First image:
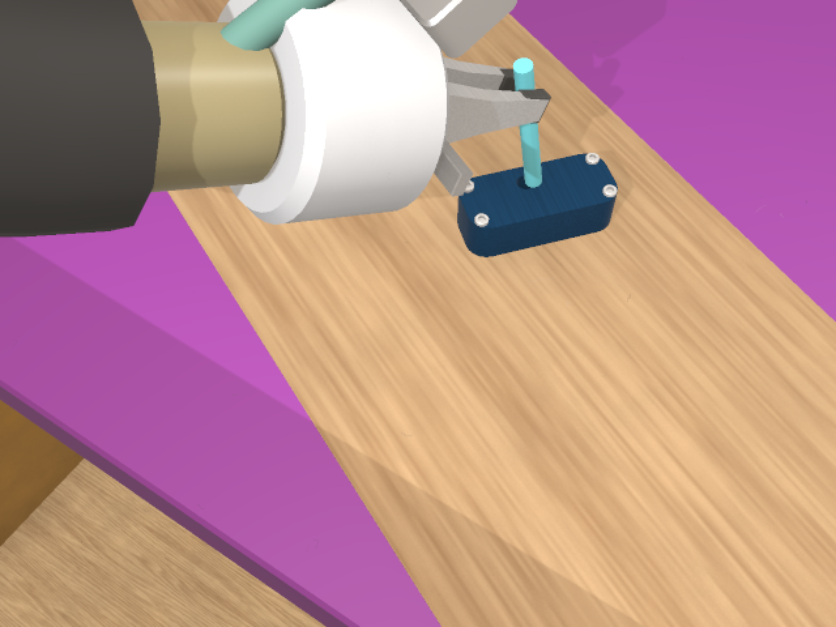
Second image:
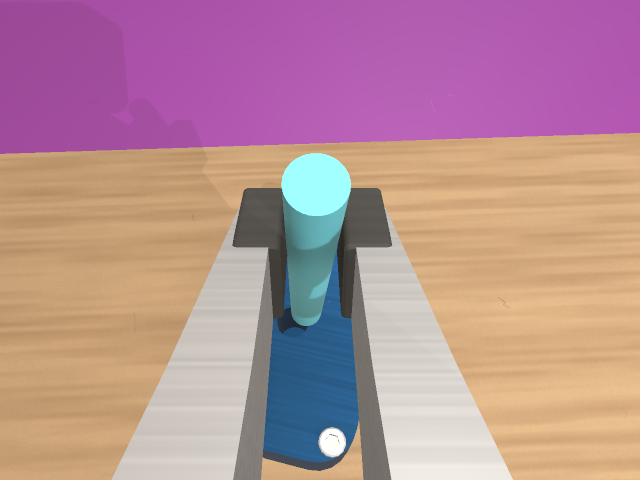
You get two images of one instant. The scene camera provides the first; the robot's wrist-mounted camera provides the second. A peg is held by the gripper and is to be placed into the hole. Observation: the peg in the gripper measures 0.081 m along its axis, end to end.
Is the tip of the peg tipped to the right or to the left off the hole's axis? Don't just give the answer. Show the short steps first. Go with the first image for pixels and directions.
Tip at (533, 180)
50 mm back along its center line: (527, 113)
If it were straight, that would be at (544, 102)
The difference has a component of 15.2 px to the left
At about 2.29 px/mm, that's 15.2 / 2.29 = 6.6 mm
Its upper end leans asin(6.6 / 50) = 8° that way, so its tip points to the right
Answer: right
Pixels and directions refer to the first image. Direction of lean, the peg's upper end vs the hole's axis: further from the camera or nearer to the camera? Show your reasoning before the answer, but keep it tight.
If it were straight, the peg would be seen about 43° from end-on
It's seen about 36° from end-on
Its upper end leans 43 - 36 = 7° nearer to the camera, so its tip points further from the camera
Answer: nearer
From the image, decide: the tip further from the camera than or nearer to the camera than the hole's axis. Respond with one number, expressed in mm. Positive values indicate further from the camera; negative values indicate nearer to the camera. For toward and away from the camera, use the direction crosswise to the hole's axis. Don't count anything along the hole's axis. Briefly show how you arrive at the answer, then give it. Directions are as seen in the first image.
The first image: tip at (533, 180), hole at (525, 182)
The second image: tip at (306, 310), hole at (292, 321)
Let g be the gap along the axis, d the offset away from the first image's camera, and s the offset to the right in the first image
s ≈ 3.7 mm
In the first image it looks 1.4 mm out along the axis: 0.68 g + 0.73 d = 1.4
In the second image it looks 4.0 mm across the axis (right is positive): -0.7 d + 0.71 s = 4.0
Solving: g = 4.2 mm, d = -2.0 mm
Answer: -2.0
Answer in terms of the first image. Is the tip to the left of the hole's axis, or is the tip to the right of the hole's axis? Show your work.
Tip at (533, 180), hole at (525, 182)
Gap along the axis ≈ 4.2 mm
Pushed straight in, it lands at (532, 186)
Its miss has a component of 7.5 px to the right
Scale that way ≈ 2.06 px/mm
Offset = 7.5 / 2.06 = 3.6 mm
Answer: right
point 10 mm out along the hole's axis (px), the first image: (527, 168)
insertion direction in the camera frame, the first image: [0.00, 0.57, 0.82]
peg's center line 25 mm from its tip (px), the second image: (307, 290)
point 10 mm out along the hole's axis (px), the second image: (291, 308)
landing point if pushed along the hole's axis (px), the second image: (306, 316)
